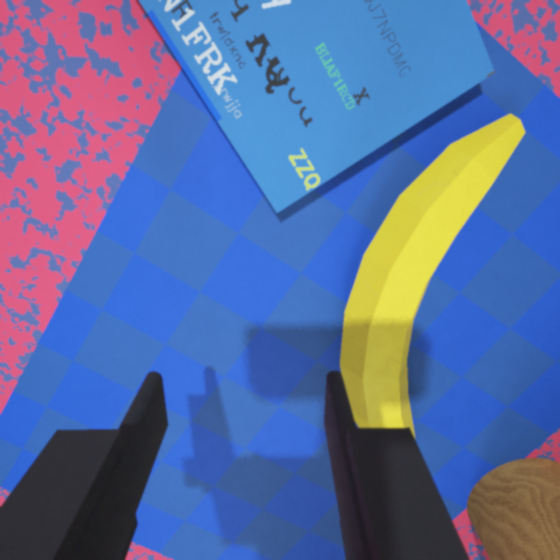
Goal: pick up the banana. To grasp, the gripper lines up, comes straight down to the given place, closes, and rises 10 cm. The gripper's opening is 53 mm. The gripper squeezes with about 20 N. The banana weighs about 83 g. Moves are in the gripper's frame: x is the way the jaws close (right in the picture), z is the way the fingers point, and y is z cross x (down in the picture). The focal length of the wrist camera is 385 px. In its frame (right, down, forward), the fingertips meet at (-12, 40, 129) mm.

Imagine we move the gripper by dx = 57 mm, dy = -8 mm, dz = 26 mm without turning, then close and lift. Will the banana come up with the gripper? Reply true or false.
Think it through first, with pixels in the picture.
Open fingertips: (327, 339) and (461, 339)
Their height above the table: 35 mm
Way in: clear.
Between the pads: nothing. They close 7 mm short of it.
Answer: false

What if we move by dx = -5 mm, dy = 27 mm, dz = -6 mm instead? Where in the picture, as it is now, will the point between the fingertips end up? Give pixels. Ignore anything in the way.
(233, 476)

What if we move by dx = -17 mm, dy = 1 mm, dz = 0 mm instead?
(194, 402)
